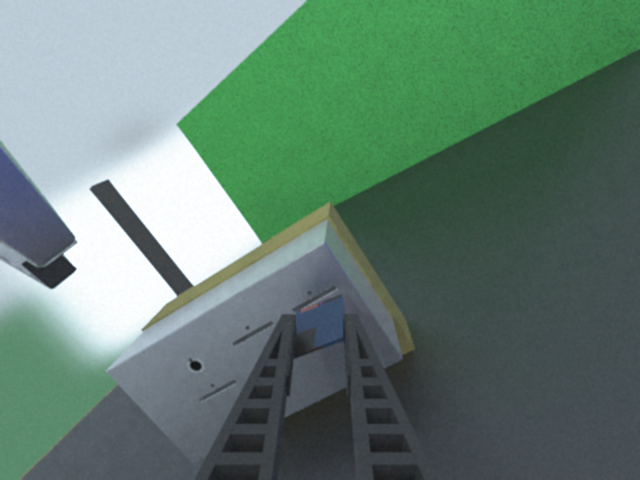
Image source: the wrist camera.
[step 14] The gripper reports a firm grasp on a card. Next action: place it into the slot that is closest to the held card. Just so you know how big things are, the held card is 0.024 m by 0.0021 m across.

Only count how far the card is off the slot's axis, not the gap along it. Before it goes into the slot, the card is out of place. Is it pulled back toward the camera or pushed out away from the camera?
Pulled back

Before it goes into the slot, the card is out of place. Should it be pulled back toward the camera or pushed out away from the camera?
Pushed out

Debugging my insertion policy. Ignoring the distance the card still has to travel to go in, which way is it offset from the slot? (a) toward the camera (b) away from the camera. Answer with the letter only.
a

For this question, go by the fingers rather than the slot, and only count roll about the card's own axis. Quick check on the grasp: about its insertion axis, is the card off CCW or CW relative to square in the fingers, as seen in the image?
CCW

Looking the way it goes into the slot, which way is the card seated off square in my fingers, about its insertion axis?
Counterclockwise

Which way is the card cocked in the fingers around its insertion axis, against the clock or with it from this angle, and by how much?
Against the clock, 26°

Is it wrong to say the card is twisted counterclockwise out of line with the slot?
Yes

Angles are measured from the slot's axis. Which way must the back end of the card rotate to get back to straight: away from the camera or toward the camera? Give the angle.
Toward the camera, 4°

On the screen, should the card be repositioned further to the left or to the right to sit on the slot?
It should be repositioned further to the left.
